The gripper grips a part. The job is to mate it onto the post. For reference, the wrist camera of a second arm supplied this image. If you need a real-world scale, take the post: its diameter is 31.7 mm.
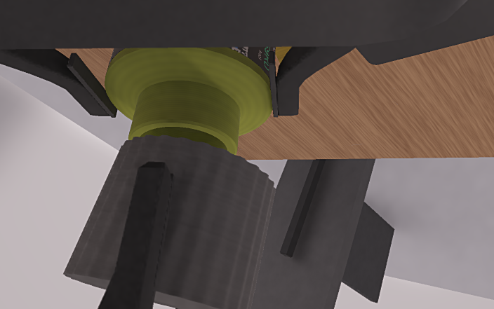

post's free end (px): [183, 148]
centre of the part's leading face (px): [198, 174]
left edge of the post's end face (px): [130, 142]
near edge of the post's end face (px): [186, 123]
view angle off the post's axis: 64°
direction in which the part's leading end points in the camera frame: [0.20, -0.83, 0.53]
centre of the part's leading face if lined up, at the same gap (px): [174, 201]
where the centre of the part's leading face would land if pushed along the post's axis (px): [206, 116]

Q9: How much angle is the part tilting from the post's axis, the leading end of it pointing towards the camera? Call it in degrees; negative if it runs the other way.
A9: 3

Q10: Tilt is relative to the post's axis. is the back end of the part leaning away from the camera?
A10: yes

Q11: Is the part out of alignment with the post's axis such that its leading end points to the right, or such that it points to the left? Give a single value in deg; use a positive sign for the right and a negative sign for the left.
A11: 10

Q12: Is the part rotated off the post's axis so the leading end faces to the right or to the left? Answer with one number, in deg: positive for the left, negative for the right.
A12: -10

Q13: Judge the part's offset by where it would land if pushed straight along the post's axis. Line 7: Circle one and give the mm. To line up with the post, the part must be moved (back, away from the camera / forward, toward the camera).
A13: Back, away from the camera, 20 mm

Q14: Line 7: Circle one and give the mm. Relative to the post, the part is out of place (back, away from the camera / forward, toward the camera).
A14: Forward, toward the camera, 20 mm
